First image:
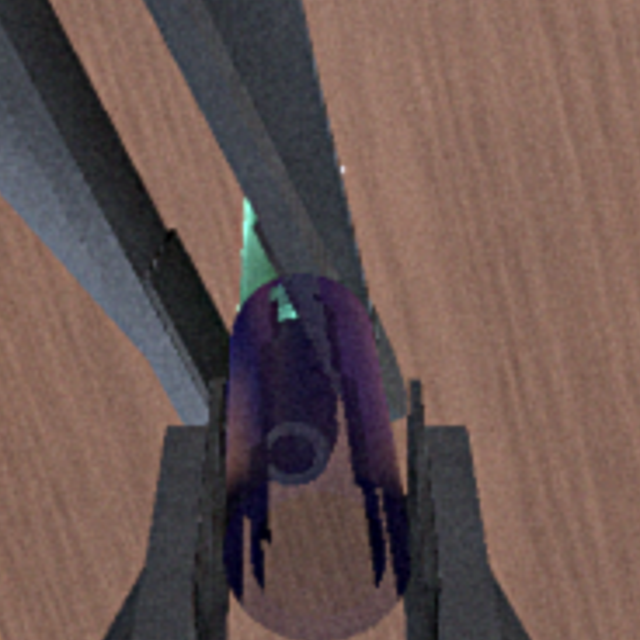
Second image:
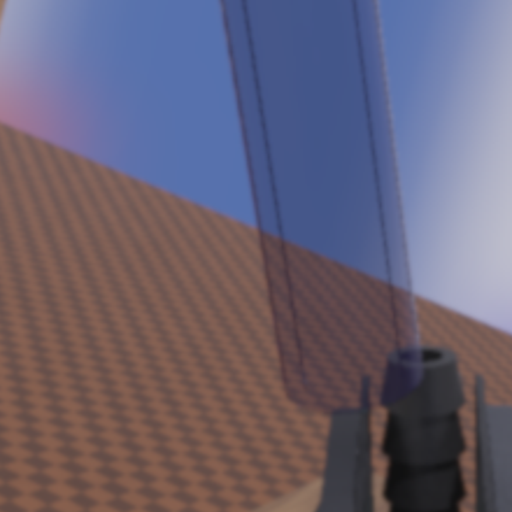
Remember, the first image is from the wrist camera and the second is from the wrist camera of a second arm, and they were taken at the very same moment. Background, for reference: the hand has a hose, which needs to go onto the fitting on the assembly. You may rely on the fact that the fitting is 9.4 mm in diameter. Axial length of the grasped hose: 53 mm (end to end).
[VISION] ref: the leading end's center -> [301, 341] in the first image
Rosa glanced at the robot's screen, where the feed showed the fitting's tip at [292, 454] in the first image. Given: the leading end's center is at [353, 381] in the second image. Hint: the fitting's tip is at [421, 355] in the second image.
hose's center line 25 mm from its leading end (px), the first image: [308, 426]
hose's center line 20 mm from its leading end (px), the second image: [326, 191]
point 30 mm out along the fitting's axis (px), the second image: [416, 72]
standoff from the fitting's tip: 1 mm
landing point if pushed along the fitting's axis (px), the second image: [354, 393]
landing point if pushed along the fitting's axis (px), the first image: [301, 336]
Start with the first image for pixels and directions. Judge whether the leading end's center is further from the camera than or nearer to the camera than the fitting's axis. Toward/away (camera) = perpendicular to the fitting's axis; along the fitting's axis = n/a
nearer
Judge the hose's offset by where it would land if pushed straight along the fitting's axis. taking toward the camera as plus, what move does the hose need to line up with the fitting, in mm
-13 mm
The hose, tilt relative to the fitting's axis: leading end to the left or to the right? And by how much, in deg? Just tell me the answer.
1° left
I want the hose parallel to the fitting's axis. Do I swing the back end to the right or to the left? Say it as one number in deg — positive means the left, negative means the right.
1
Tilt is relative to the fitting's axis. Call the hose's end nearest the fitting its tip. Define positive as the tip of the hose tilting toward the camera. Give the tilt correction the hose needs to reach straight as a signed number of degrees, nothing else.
9
